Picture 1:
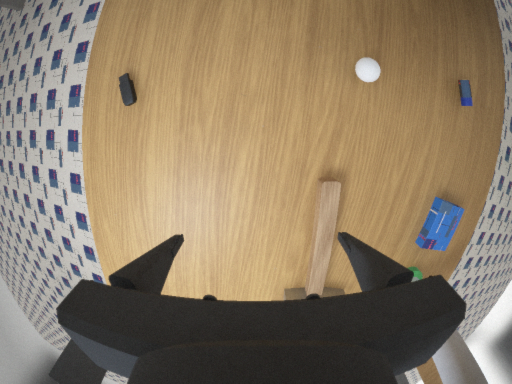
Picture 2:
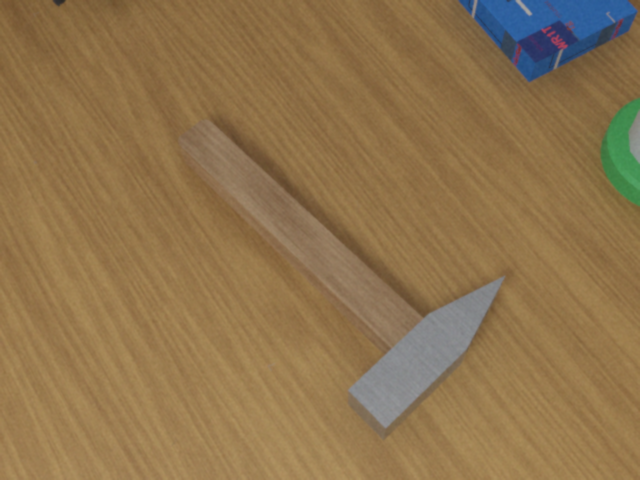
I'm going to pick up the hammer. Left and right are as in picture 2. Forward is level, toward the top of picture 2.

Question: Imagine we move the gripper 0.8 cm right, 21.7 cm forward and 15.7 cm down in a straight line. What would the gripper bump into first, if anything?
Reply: Nothing
